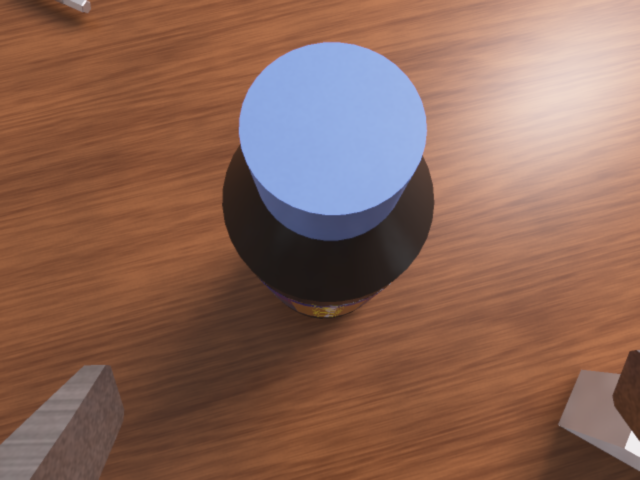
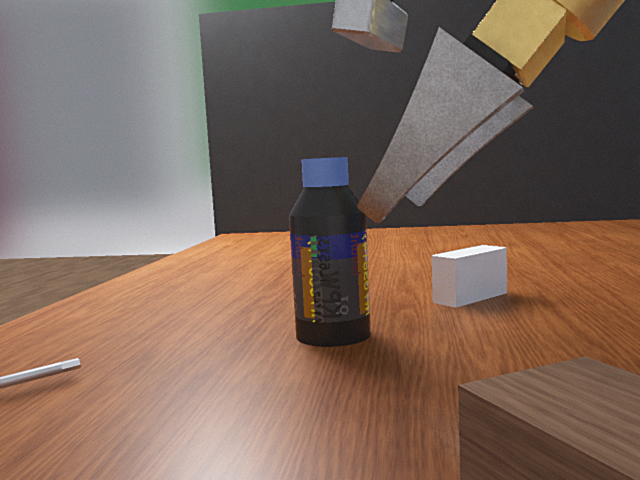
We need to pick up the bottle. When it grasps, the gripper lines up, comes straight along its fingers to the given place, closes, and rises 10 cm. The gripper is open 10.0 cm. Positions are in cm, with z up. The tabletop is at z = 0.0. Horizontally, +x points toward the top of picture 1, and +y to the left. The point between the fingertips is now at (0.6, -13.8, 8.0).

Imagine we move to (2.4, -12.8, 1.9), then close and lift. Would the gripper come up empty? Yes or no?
Yes
